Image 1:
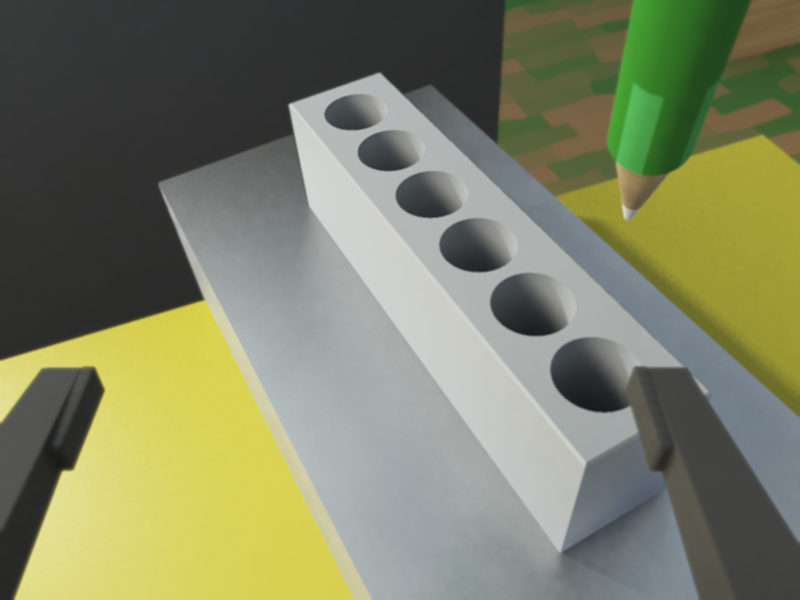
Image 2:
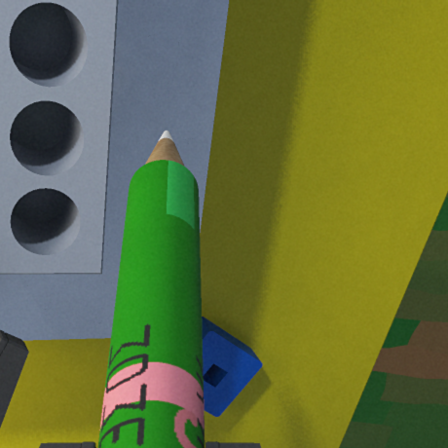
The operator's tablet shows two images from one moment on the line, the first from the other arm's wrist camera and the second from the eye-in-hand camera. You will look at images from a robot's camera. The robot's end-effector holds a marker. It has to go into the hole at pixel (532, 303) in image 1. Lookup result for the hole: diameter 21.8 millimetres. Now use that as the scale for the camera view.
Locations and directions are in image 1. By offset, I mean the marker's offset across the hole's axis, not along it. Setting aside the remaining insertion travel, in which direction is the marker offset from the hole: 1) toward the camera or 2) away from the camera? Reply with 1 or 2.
2
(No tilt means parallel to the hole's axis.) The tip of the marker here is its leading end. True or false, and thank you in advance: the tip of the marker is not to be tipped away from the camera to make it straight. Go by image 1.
True
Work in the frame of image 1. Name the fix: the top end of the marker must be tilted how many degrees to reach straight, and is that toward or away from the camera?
19.5 degrees away from the camera
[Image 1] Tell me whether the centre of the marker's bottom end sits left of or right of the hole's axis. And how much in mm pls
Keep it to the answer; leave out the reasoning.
19.7 mm right
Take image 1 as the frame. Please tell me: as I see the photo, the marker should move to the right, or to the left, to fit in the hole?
To the left
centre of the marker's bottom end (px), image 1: [628, 217]
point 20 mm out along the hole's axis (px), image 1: [539, 247]
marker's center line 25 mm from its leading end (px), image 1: [643, 165]
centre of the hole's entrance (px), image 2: [47, 139]
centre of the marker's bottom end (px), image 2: [166, 133]
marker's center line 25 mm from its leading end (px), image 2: [164, 173]
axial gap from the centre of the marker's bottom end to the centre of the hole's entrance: 9.0 mm
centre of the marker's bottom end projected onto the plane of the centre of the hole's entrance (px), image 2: [159, 126]
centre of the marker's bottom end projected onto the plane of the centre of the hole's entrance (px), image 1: [621, 241]
